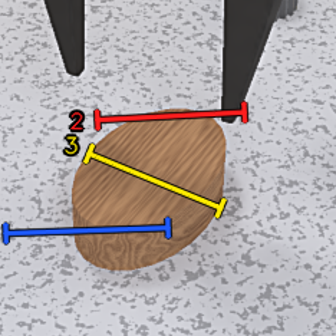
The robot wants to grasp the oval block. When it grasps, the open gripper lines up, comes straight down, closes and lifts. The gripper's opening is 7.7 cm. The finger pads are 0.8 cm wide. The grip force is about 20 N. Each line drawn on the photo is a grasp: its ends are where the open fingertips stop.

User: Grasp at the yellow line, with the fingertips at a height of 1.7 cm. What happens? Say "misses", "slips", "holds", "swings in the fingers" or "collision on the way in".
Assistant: holds
